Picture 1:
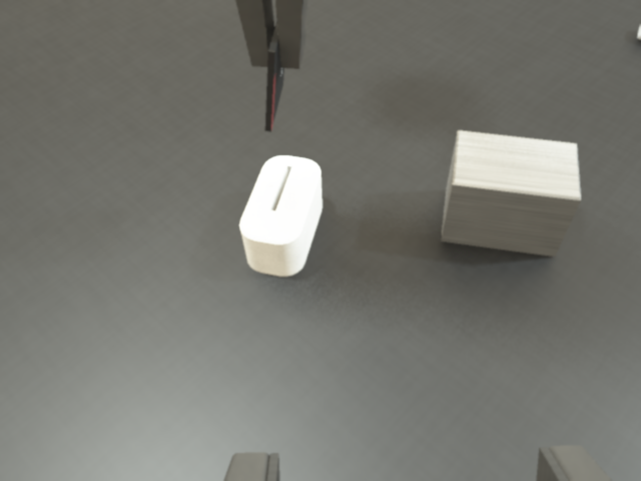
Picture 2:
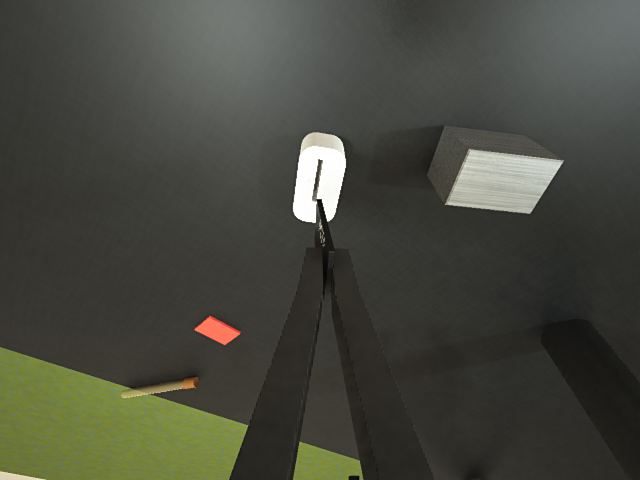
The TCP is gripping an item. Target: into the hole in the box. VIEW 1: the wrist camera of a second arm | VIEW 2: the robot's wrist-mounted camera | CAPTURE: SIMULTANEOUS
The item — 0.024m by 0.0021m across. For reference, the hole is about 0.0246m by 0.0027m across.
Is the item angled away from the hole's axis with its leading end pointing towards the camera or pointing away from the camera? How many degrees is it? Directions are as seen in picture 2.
Towards, 1°
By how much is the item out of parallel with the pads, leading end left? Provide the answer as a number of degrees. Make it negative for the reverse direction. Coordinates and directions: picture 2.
+8
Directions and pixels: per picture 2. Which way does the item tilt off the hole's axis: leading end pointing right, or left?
Left
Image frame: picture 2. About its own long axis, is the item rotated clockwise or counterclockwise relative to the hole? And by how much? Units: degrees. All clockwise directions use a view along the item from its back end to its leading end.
Counterclockwise, 6°
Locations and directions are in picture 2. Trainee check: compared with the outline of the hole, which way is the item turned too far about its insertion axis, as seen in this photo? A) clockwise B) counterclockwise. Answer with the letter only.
B
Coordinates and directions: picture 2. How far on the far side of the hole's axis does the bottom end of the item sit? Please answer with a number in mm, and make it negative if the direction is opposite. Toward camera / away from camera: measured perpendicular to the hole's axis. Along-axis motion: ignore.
-0.6
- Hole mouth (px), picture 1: (281, 187)
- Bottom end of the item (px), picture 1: (274, 107)
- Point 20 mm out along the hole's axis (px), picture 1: (276, 150)
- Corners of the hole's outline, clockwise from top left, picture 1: (286, 165), (293, 166), (275, 211), (269, 210)
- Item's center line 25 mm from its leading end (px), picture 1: (277, 46)
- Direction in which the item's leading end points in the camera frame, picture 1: [-0.11, 0.58, 0.81]
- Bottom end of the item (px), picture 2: (317, 223)
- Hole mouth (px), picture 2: (317, 181)
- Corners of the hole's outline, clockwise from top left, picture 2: (318, 158), (323, 159), (316, 202), (311, 201)
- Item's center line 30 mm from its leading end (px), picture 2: (328, 274)
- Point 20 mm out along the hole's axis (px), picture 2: (316, 200)
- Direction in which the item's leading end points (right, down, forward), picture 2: [-0.13, -0.62, 0.77]
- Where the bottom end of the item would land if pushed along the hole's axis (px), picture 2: (318, 180)
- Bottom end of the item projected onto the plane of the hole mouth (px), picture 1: (283, 186)
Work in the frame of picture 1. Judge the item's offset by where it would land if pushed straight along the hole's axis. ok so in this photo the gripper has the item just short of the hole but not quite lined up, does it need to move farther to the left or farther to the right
farther to the left
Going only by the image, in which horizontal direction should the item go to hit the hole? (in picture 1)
Leftward
